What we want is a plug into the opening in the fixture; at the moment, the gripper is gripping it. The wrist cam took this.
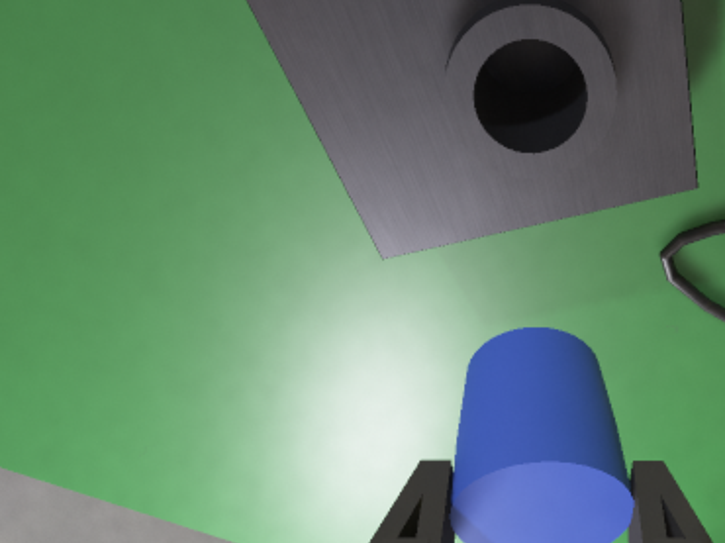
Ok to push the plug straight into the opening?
No. Swing the plug's back end 2.4° left, pivoting on its leading end. Move the plug 0.005 m to the near side. Then push it straight in.
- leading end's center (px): (533, 377)
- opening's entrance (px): (530, 99)
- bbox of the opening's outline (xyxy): [473, 39, 587, 153]
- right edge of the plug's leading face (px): (599, 374)
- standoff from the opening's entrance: 0.082 m
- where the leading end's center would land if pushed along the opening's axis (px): (531, 119)
